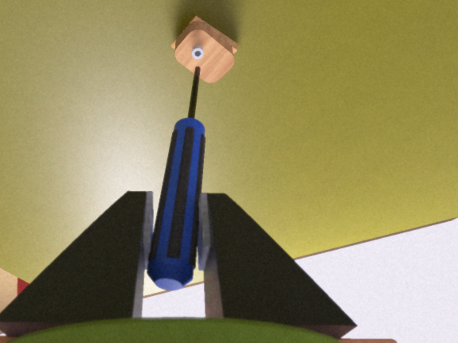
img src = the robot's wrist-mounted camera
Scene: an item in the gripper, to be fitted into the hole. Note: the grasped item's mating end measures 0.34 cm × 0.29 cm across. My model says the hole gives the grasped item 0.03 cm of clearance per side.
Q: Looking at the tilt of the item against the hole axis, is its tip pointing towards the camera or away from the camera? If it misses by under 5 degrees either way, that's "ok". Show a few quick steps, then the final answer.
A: If it were straight, the item would be seen about 31° from end-on
It's seen about 29° from end-on
Its rear end leans 31 - 29 = 2° towards the camera, so its tip points away from the camera
Answer: ok
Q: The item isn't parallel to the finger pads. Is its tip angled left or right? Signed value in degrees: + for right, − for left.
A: +7
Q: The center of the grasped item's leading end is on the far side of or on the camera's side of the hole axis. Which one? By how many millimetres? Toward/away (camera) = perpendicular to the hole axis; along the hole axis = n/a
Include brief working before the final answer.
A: Tip at [197, 68], hole at [197, 53]
Gap along the axis ≈ 10.0 mm
Pushed straight in, it lands at [197, 59]
Its miss has a component of 6.0 px away from the camera
Scale that way ≈ 1.56 px/mm
Offset = 6.0 / 1.56 = 3.8 mm
Answer: 3.8 mm to the far side
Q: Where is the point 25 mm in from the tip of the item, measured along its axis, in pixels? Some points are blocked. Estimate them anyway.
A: [194, 92]
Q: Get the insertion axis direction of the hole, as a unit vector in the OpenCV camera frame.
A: [0.01, -0.72, 0.69]
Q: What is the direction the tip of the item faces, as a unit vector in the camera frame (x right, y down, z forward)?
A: [0.11, -0.70, 0.70]
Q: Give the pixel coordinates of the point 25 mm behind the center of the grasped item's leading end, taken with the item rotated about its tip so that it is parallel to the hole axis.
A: [199, 93]
